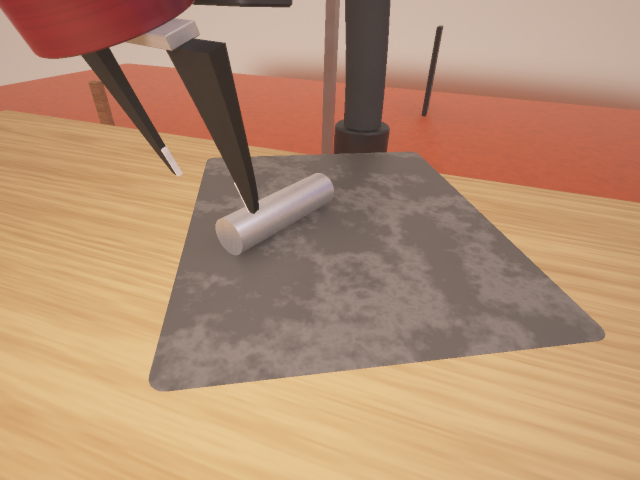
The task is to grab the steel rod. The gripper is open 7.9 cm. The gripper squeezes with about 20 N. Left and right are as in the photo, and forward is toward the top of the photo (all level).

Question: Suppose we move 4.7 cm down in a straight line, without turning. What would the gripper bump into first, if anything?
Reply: Nothing
